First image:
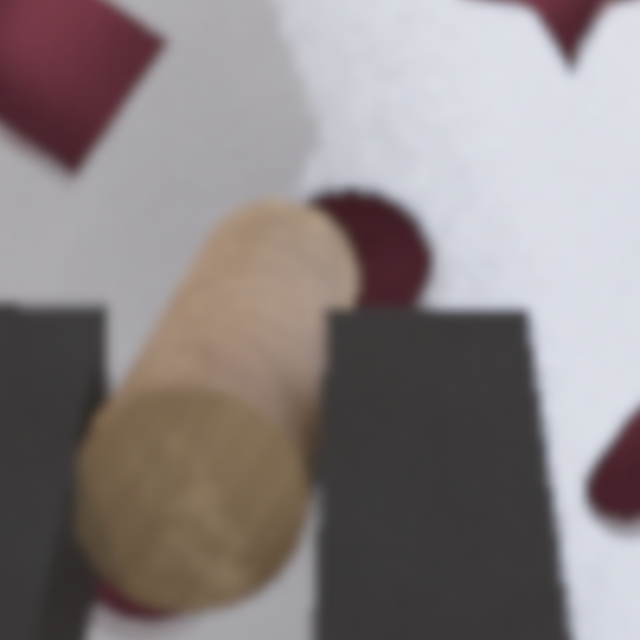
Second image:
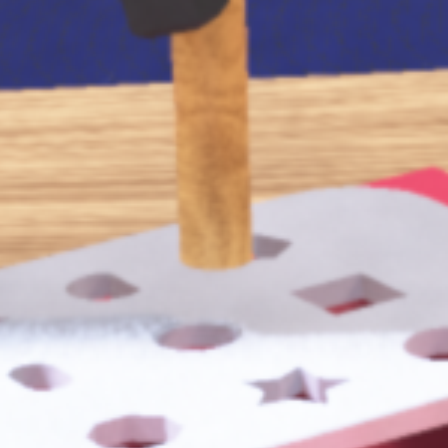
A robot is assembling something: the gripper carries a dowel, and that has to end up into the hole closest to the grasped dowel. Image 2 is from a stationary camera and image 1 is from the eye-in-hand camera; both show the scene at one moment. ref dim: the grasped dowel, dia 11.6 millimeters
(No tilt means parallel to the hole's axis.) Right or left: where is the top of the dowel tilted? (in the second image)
right
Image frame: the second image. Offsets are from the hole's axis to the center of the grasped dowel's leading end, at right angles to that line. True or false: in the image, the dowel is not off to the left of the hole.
True
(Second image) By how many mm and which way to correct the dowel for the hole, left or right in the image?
4.0 mm left
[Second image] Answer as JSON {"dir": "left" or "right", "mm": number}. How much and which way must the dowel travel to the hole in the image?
{"dir": "left", "mm": 4.0}
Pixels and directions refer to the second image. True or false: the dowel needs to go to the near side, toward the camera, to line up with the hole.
True
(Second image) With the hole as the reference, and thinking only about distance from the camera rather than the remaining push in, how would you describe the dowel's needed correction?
Closer to the camera
